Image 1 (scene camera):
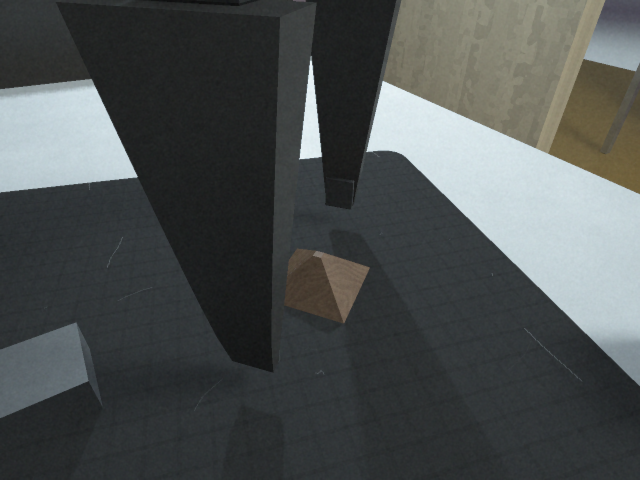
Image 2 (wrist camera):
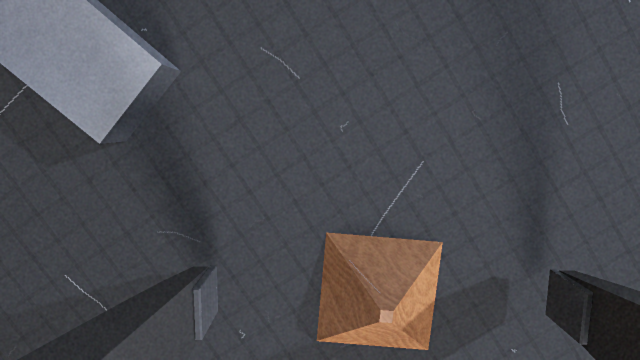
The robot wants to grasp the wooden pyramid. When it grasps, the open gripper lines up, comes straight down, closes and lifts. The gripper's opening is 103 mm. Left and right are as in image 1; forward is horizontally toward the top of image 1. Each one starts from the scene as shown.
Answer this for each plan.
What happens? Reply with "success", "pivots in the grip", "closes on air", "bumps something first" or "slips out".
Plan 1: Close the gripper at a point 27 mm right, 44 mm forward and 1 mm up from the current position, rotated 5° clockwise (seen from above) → bumps something first
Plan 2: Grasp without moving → slips out
